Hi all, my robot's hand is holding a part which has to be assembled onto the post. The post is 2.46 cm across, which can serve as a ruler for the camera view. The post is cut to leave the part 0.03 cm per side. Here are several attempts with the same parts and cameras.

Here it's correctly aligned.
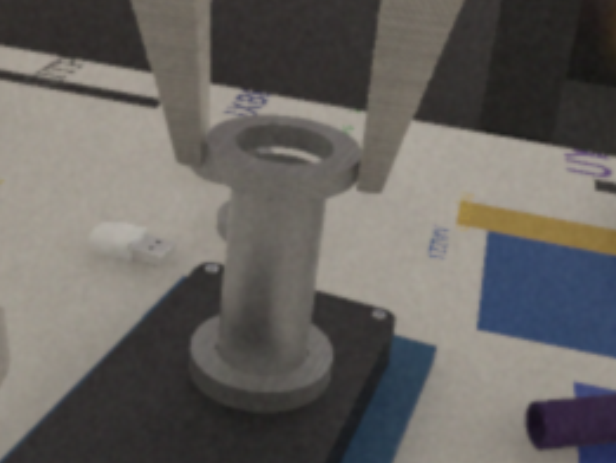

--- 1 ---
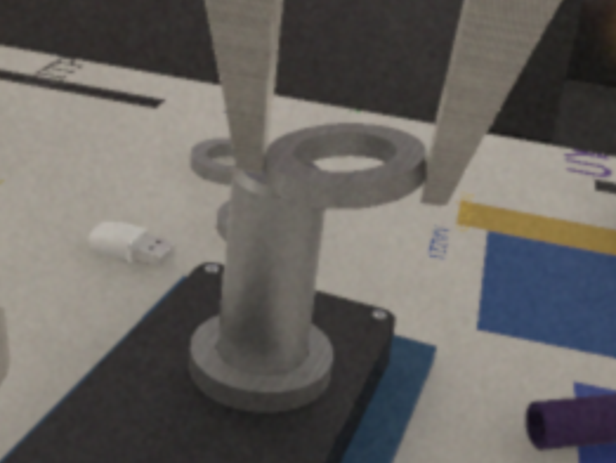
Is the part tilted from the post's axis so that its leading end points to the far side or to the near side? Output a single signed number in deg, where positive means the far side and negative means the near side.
-1
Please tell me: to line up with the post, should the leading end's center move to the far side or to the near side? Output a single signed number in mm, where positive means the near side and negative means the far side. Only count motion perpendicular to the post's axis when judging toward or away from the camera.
-8.7
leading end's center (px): (345, 175)
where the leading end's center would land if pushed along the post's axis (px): (343, 191)
